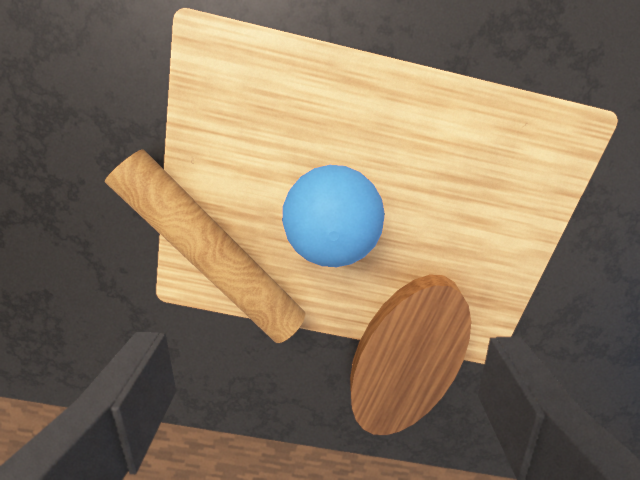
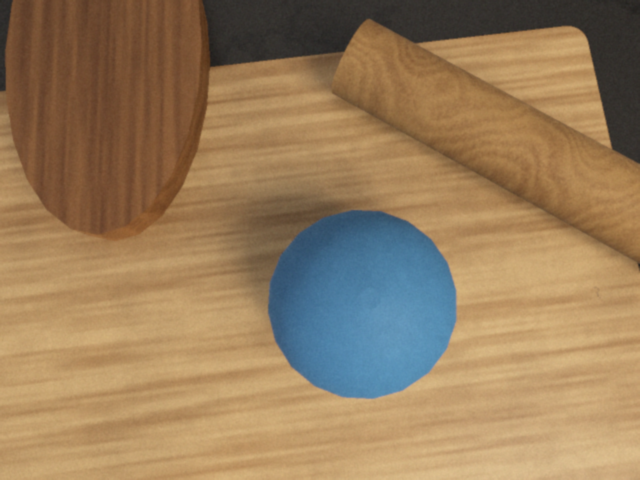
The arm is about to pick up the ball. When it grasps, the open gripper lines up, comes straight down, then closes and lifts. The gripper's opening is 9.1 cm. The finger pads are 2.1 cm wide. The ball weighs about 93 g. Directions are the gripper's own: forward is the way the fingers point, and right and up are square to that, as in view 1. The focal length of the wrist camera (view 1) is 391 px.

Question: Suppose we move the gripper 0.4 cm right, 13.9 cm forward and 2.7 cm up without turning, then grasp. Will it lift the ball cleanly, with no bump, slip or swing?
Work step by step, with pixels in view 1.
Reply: Open fingertips: (257, 167) and (411, 168)
Their height above the table: 4.7 cm
Way in: clear.
The fingers overlap it by 0.8 cm from their tips.
They meet a corner or a slope.
That's too steep for friction to hold.
Answer: No.
